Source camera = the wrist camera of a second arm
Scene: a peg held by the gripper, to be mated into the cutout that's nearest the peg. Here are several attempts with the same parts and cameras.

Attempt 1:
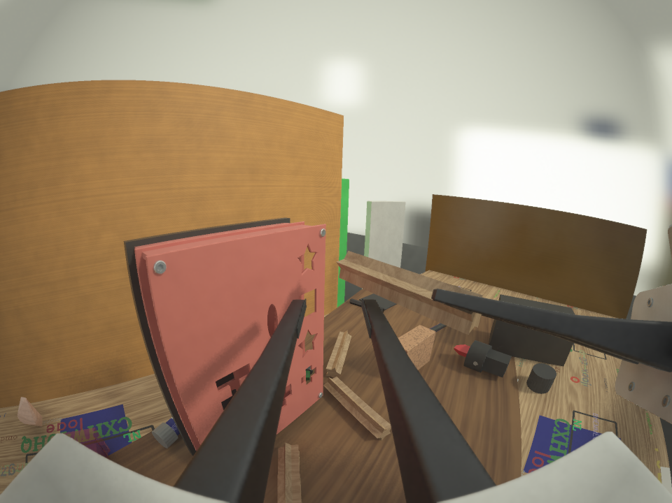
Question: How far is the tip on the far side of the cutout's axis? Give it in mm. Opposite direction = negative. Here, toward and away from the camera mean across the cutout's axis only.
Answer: -3
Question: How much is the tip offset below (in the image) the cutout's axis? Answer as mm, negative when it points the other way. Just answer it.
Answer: -2
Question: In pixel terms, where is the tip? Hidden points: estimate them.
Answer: (346, 265)
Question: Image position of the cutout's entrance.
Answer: (308, 260)

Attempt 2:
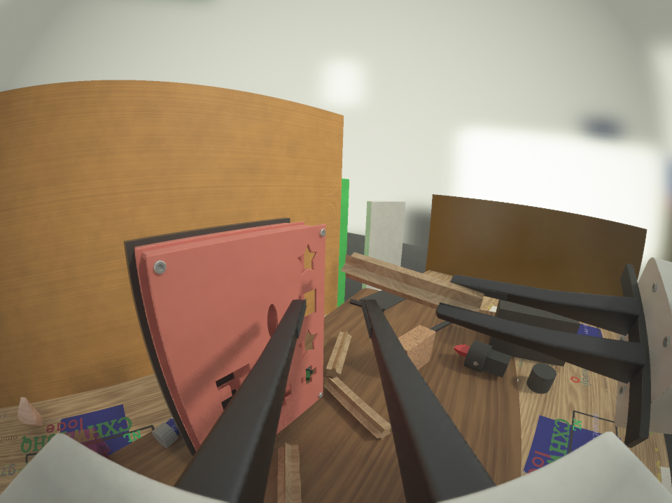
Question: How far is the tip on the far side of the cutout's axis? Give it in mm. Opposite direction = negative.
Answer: +5
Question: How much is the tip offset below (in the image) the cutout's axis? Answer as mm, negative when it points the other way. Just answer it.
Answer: -3
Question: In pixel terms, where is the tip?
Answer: (348, 264)
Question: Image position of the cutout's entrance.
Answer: (308, 260)

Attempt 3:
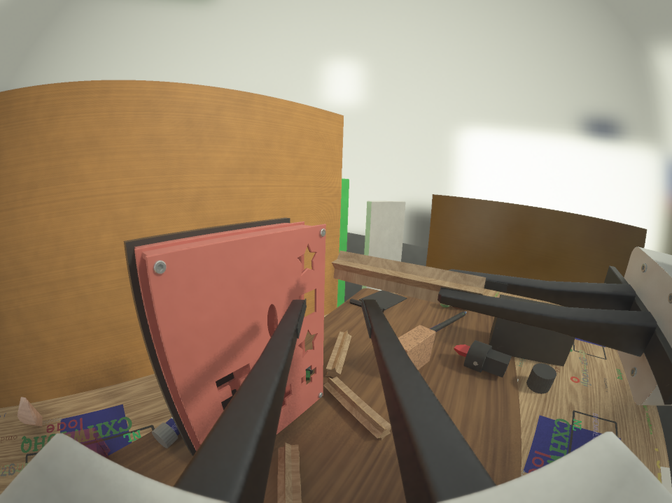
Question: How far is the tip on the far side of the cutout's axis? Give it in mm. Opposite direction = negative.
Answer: -5
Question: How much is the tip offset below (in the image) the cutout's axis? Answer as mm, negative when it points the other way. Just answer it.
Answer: -1
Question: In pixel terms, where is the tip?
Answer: (339, 265)
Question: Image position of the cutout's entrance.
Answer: (308, 260)

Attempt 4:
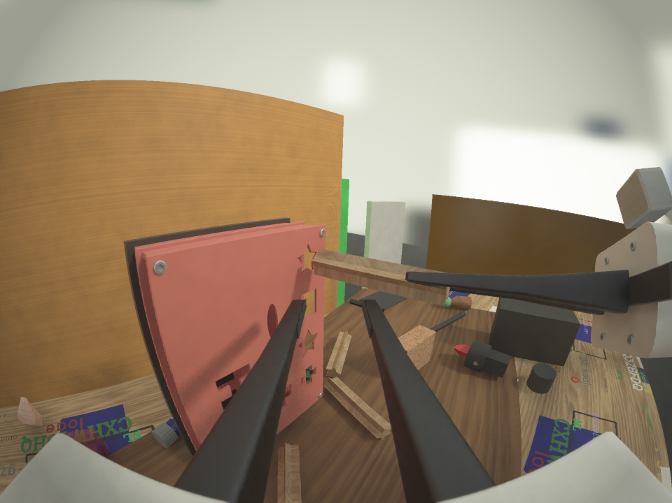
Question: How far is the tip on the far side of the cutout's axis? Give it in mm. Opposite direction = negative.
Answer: 0
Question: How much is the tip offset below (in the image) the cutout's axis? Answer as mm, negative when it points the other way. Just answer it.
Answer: 0
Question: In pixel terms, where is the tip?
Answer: (318, 261)
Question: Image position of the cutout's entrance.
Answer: (308, 260)

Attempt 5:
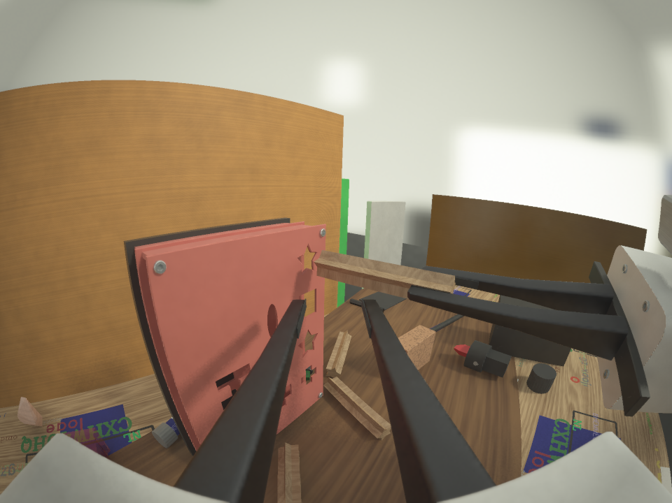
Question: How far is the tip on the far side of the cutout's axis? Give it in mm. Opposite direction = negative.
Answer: 0
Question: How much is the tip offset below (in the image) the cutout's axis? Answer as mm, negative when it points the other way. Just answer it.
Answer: 0
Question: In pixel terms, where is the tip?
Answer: (321, 263)
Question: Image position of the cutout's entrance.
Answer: (308, 260)

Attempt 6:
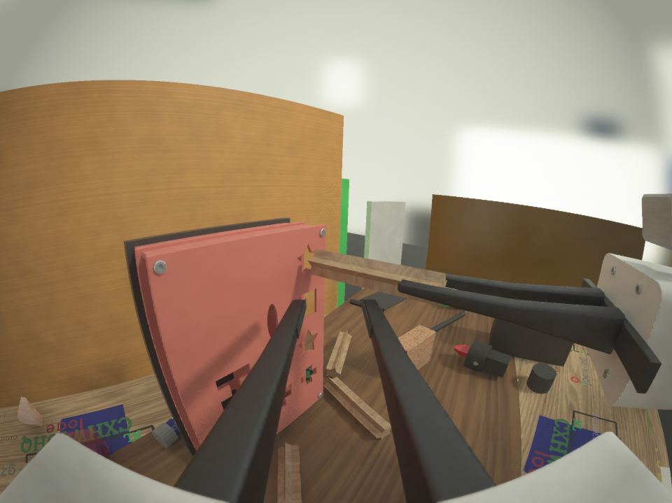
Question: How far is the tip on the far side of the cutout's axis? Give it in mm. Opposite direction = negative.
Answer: 0
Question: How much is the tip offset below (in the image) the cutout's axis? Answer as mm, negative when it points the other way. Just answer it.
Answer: 0
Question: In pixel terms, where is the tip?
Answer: (315, 261)
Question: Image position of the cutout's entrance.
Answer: (308, 260)
